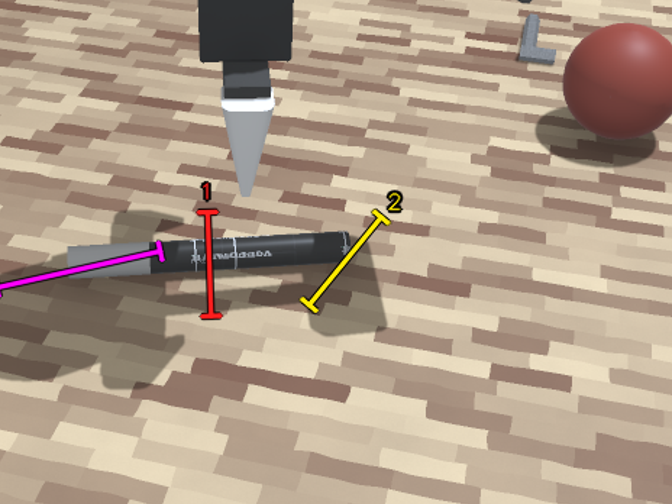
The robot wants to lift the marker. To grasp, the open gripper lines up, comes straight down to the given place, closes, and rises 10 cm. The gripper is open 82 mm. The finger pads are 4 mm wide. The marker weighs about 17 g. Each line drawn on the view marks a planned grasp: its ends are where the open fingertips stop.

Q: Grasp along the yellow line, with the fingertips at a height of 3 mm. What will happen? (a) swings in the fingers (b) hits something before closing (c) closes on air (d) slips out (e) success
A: d
